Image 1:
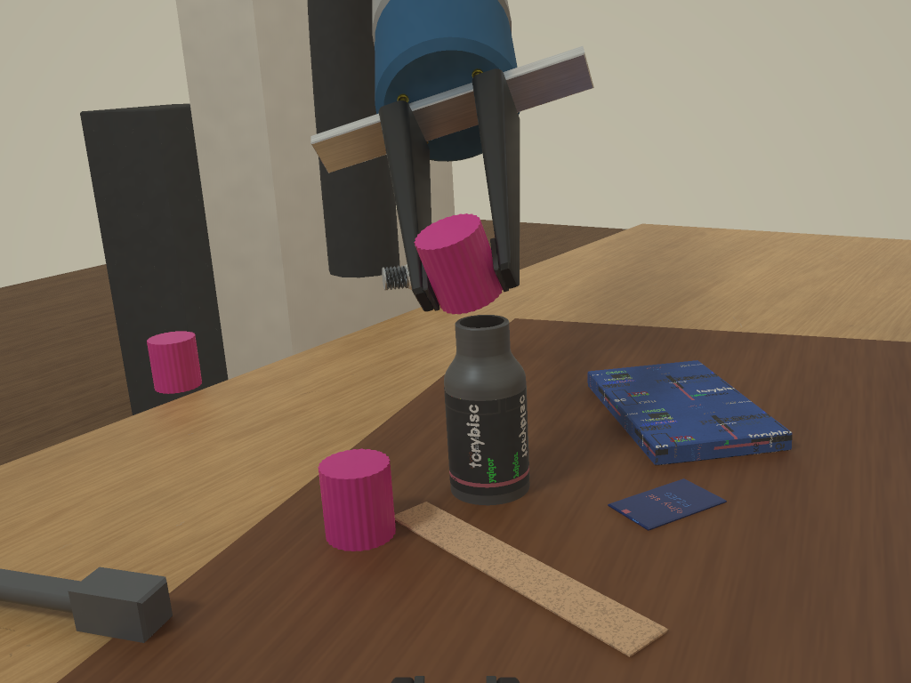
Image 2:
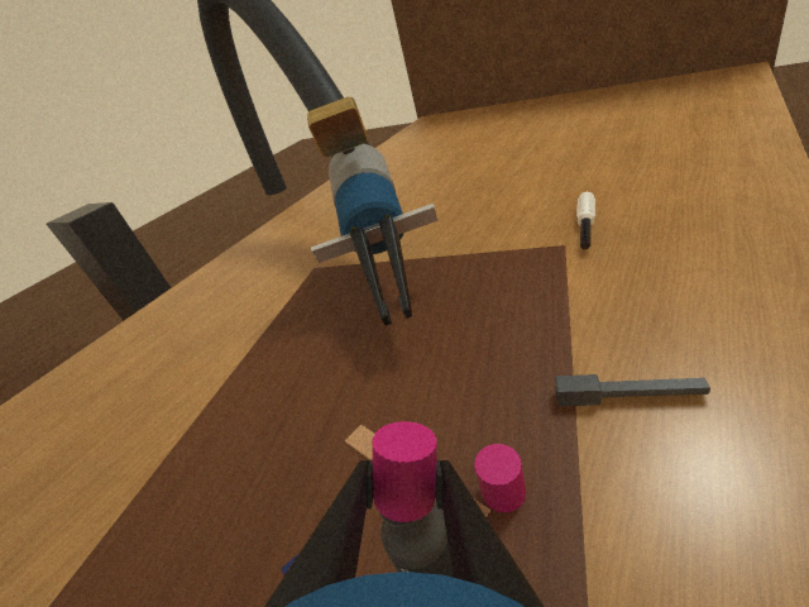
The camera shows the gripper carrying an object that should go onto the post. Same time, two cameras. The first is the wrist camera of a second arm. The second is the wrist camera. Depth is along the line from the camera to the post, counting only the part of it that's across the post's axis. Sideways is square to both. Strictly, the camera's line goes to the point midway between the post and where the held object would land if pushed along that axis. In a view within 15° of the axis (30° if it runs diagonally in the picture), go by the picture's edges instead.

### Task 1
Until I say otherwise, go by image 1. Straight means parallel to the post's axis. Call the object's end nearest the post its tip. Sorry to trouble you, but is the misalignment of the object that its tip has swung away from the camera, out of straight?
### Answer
Yes
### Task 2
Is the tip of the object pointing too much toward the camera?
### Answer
No
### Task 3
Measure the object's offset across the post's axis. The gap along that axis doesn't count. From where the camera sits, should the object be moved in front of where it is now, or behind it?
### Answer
in front
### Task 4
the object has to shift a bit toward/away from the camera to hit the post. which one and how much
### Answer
toward, 4.0 mm
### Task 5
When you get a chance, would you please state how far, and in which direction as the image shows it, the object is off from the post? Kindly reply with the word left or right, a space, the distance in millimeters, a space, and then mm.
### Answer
left 3.2 mm
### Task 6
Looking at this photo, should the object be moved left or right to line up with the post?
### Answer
It should be moved right.
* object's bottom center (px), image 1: (471, 295)
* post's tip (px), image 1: (481, 321)
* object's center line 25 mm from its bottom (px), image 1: (449, 236)
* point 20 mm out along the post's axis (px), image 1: (479, 268)
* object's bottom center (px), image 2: (404, 497)
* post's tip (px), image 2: (401, 502)
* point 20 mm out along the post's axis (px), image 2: (388, 475)
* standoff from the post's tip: 9.2 mm
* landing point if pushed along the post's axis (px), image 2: (410, 509)
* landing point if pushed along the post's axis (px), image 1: (473, 319)
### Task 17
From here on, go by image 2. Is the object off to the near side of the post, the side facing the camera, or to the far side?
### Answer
near
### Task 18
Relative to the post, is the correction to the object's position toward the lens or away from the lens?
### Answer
Away from the lens
